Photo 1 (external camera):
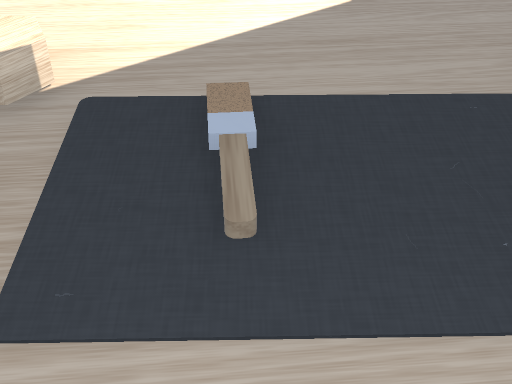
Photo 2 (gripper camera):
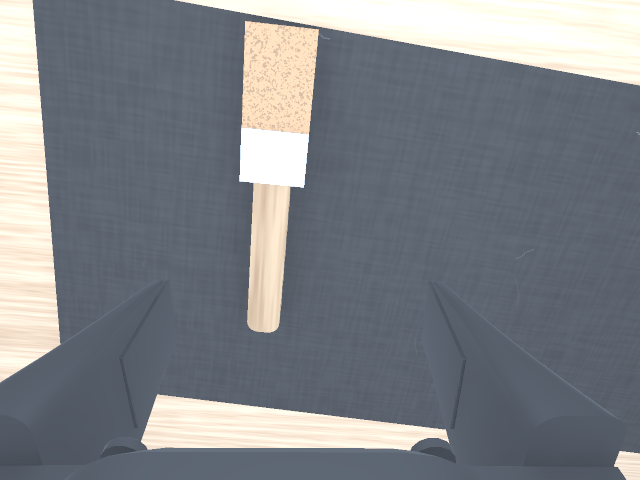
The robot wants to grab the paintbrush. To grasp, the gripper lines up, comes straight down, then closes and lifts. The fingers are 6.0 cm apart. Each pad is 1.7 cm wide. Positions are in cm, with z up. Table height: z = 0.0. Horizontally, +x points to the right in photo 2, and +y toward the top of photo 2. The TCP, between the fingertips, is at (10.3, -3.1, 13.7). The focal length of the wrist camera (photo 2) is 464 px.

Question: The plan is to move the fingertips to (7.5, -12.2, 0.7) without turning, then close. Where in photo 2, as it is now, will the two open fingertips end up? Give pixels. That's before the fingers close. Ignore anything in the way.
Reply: (209, 320) and (314, 320)

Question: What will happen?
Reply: It's held firmly, and lifts cleanly.

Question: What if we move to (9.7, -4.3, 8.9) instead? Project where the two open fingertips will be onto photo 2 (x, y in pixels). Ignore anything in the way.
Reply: (199, 263) and (373, 264)

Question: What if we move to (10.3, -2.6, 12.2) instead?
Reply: (186, 262) and (415, 264)

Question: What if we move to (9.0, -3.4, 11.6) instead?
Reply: (150, 276) and (363, 277)

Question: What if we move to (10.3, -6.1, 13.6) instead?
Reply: (188, 403) and (413, 404)

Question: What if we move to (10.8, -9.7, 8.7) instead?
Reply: (242, 381) and (393, 381)

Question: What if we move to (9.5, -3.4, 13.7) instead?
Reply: (141, 322) and (389, 323)

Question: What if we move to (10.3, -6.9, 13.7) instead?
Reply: (191, 428) and (411, 428)

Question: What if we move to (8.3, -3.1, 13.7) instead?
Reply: (90, 311) and (342, 312)
